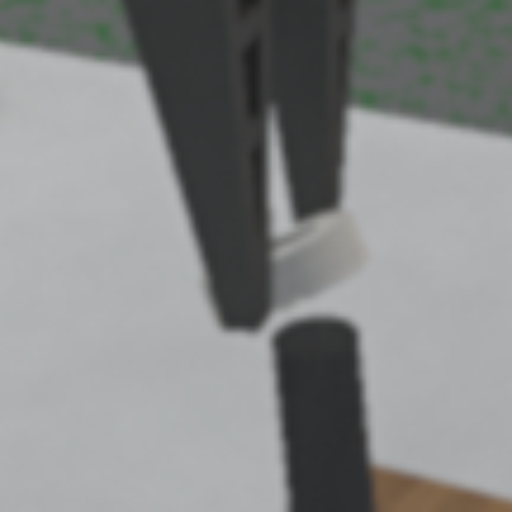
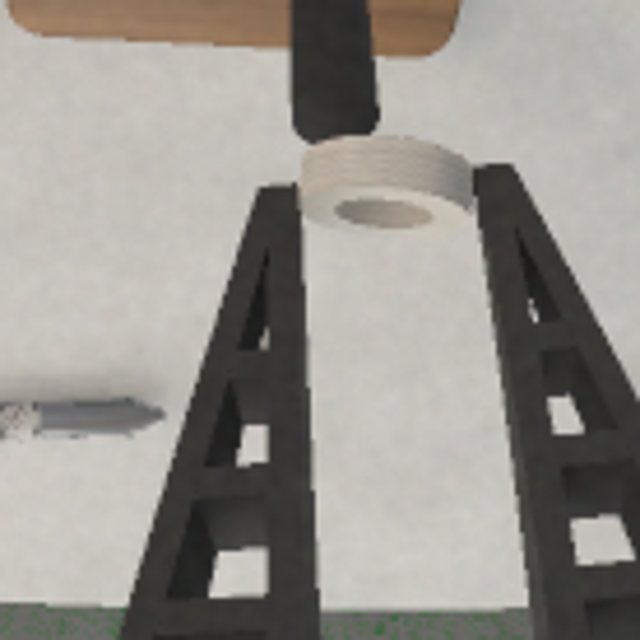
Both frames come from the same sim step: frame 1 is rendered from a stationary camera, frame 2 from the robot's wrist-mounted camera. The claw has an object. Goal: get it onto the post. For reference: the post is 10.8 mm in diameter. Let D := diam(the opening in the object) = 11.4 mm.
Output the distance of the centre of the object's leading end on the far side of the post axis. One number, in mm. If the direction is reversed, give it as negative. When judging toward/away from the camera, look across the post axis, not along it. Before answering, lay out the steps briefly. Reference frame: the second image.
The second image: leading end at (387, 165), post at (335, 117)
The first image: leading end at (294, 292), post at (315, 337)
Let g be the gap along the axis, d the offset away from the second image's camera, and s the offset to the right in the second image
s ≈ 5.7 mm
In the second image it looks 5.8 mm out along the axis: 0.69 g + 0.72 d - 0.02 s = 5.8
In the first image it looks -1.9 mm across the axis (right is positive): -0.91 d - 0.4 s = -1.9
Solving: g = 9.0 mm, d = -0.4 mm
Final answer: -0.4
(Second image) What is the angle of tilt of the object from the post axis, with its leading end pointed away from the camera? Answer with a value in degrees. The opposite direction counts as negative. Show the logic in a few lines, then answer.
If it were straight, the object would be seen about 46° from end-on
It's seen about 71° from end-on
Its tail end leans 71 - 46 = 25° farther from the camera, so its leading end points closer to the camera
Final answer: -25
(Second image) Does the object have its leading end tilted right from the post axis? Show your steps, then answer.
Leading end at (387, 165)
10 mm back along its center line: (381, 248)
If it were straight, that would be at (394, 231)
The difference has a component of 14.1 px left
At about 8.96 px/mm, that's 14.1 / 8.96 = 1.6 mm
Its tail end leans asin(1.6 / 10) = 9° that way, so its leading end points right
Final answer: yes
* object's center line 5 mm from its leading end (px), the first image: (277, 253)
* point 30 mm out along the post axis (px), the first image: (292, 108)
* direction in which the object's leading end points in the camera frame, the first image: [0.40, 0.91, -0.07]
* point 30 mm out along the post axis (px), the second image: (348, 318)
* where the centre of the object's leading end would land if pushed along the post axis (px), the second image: (382, 111)
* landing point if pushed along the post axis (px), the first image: (301, 360)
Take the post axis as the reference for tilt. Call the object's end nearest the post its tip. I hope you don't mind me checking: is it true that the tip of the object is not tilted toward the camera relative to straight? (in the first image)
No
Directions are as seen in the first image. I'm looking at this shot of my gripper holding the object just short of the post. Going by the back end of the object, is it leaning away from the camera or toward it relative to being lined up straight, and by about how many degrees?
Away from the camera, 19°
